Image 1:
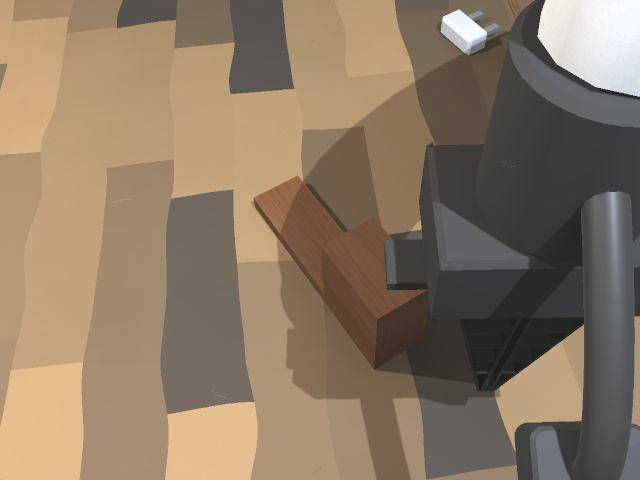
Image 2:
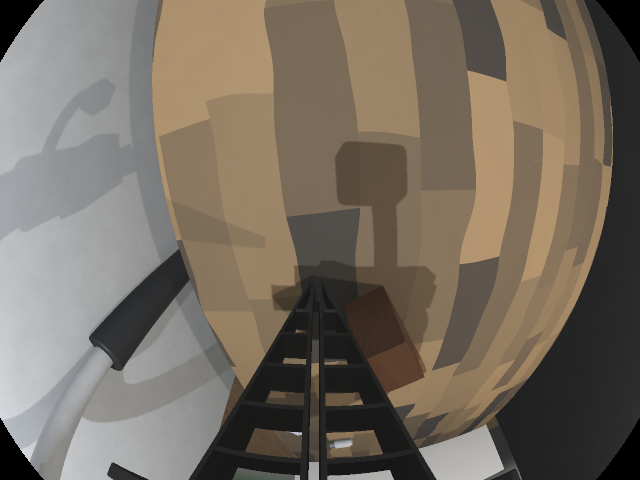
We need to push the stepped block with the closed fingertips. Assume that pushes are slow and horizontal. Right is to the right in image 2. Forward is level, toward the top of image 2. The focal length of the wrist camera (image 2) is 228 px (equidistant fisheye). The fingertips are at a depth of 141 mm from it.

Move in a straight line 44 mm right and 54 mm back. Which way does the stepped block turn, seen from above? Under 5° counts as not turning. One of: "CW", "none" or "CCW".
none

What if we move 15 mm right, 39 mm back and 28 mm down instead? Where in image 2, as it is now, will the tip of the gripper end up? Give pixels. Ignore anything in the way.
(335, 306)

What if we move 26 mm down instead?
(316, 267)

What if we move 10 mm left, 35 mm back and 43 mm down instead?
(305, 292)

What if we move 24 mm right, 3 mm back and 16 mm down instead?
(350, 277)

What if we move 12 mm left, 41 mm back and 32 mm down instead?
(302, 305)

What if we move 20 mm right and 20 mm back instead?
(345, 311)

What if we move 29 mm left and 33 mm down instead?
(279, 262)

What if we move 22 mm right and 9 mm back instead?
(351, 298)
